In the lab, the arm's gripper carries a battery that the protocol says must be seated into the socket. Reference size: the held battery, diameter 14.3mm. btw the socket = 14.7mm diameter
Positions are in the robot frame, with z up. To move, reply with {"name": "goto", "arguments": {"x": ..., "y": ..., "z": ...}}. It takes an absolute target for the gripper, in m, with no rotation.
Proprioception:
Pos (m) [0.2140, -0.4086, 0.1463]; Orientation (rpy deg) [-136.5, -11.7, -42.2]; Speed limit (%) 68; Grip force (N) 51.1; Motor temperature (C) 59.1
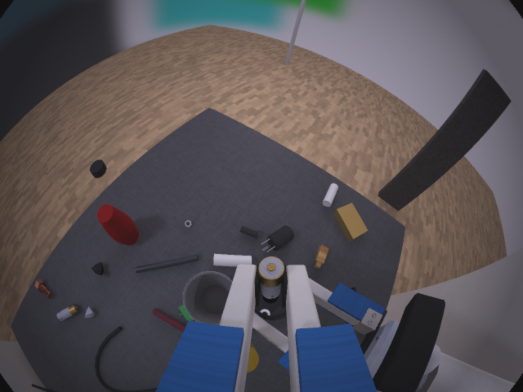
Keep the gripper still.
{"name": "goto", "arguments": {"x": 0.2140, "y": -0.4086, "z": 0.1463}}
